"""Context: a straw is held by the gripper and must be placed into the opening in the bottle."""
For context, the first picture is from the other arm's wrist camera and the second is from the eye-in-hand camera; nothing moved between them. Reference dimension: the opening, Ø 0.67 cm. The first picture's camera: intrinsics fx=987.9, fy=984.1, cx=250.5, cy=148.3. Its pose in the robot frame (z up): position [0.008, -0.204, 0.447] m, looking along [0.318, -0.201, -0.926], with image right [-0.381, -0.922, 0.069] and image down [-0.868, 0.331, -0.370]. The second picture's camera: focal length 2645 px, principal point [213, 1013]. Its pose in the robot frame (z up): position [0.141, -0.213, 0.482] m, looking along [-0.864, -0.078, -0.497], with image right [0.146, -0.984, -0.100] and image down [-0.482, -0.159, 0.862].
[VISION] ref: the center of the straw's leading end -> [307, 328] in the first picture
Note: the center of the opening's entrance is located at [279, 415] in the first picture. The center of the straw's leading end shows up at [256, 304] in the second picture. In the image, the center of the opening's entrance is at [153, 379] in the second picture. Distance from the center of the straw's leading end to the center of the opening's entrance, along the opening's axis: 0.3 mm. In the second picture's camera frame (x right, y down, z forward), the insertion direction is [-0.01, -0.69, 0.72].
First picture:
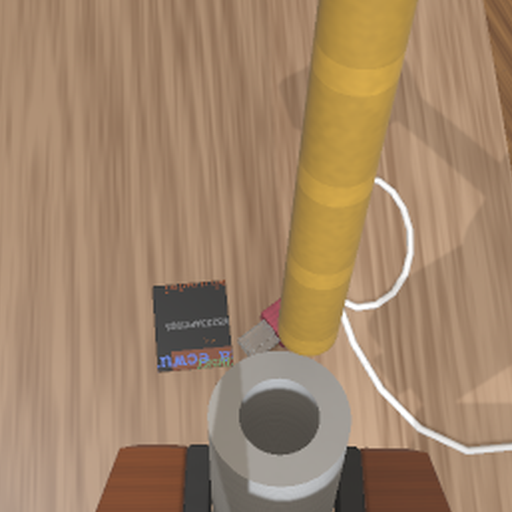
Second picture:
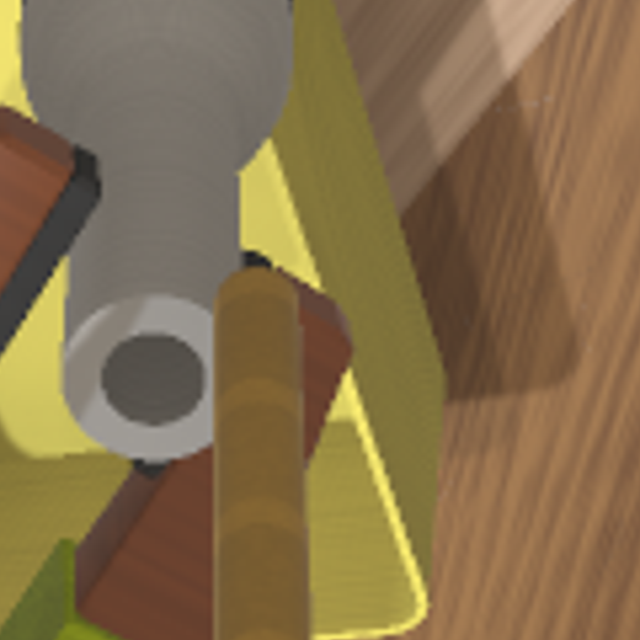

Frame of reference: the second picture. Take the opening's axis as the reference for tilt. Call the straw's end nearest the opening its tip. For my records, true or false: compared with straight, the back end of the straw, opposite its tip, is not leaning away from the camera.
False
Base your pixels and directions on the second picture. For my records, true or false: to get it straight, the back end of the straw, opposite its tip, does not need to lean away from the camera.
True
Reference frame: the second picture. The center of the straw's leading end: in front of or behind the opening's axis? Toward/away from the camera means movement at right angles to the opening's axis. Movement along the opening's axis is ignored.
in front
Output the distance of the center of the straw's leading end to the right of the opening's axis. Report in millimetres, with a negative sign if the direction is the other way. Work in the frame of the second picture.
6.5
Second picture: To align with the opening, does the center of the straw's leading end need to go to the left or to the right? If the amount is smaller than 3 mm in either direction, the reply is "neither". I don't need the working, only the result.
left
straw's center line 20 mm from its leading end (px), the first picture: [330, 204]
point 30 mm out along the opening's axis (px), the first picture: [297, 201]
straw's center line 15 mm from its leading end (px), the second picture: [259, 445]
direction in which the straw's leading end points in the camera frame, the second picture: [0.00, -0.73, 0.68]
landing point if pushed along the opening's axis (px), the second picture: [256, 302]
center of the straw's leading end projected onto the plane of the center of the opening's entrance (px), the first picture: [307, 329]
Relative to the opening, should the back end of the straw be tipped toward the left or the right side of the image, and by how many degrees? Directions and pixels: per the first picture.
Toward the left side, 2 degrees
